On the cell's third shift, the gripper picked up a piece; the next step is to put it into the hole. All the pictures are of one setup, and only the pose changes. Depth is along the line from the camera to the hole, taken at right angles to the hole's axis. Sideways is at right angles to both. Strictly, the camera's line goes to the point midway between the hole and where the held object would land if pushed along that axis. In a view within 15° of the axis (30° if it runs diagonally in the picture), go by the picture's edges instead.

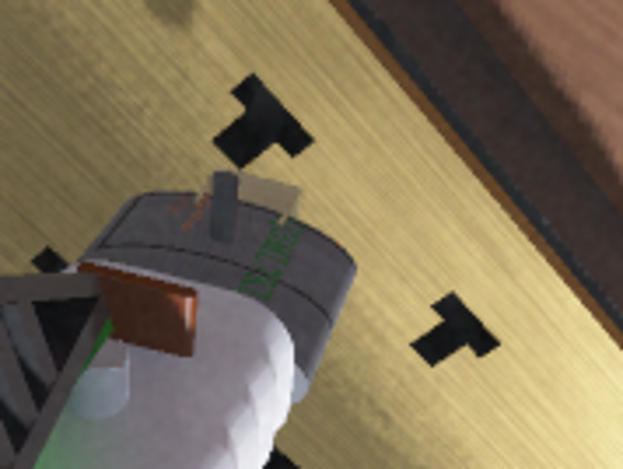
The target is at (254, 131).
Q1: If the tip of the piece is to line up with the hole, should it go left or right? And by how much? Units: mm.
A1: left, 5 mm

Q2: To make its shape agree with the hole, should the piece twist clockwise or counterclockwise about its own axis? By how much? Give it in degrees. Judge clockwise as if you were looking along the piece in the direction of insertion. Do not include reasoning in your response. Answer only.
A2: clockwise, 39°
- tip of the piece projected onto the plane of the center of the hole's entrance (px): (291, 144)

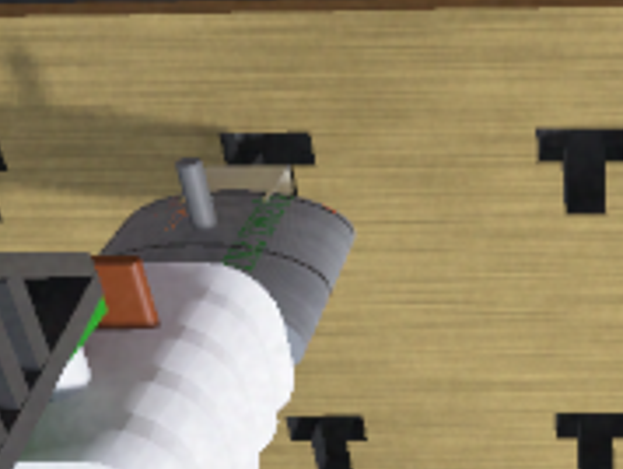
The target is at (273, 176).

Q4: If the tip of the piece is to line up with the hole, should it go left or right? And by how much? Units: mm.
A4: 0 mm

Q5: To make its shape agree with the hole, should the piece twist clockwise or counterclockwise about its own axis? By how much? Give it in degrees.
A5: 0°
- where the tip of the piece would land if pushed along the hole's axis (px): (273, 176)

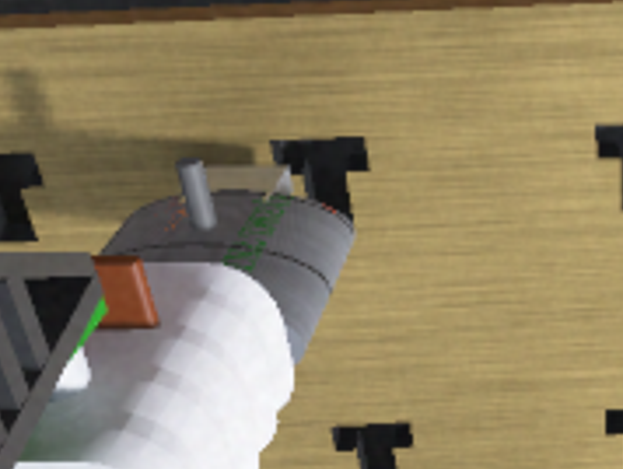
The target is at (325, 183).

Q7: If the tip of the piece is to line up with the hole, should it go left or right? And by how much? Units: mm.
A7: right, 7 mm

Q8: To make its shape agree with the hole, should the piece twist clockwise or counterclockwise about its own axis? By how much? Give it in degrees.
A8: 0°
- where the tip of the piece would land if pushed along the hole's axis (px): (261, 190)

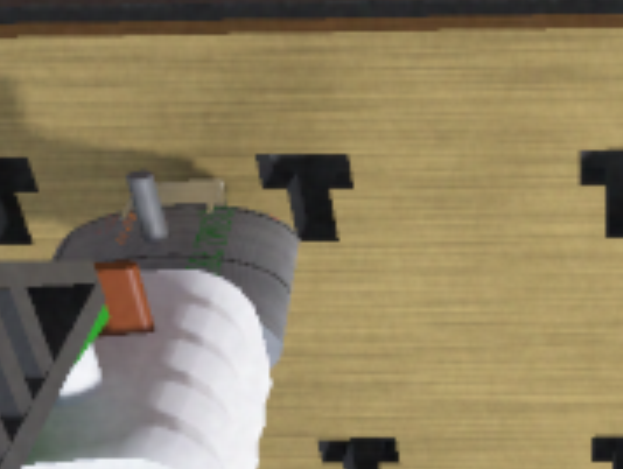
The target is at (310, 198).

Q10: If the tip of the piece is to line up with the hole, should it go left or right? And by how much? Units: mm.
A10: right, 15 mm

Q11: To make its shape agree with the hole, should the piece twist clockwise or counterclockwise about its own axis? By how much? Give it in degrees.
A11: counterclockwise, 1°
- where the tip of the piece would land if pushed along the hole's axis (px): (200, 203)

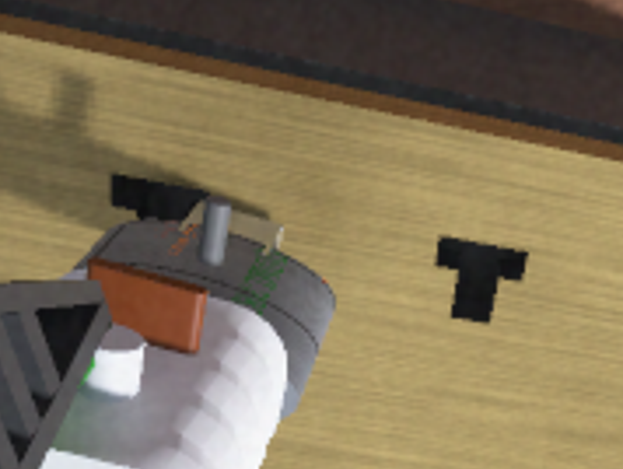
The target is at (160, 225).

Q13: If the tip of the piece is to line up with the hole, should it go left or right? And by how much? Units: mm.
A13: left, 10 mm

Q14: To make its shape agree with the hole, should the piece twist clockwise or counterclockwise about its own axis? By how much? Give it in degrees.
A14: counterclockwise, 5°
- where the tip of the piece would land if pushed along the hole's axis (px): (239, 242)

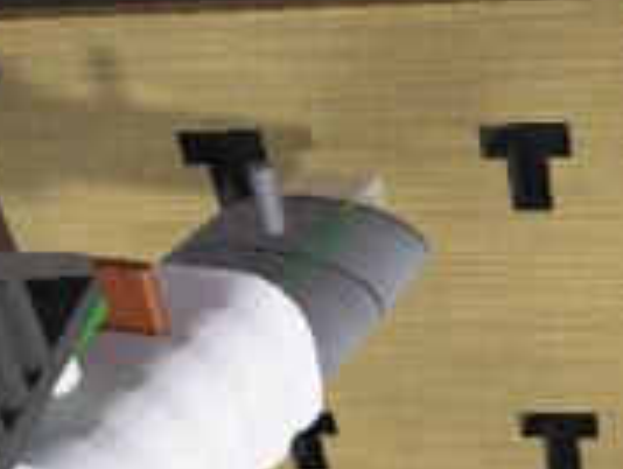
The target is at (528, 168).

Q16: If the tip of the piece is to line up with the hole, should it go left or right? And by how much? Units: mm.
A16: right, 17 mm

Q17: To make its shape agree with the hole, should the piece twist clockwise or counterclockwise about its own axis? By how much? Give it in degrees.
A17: counterclockwise, 3°
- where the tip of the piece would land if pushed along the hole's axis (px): (375, 176)
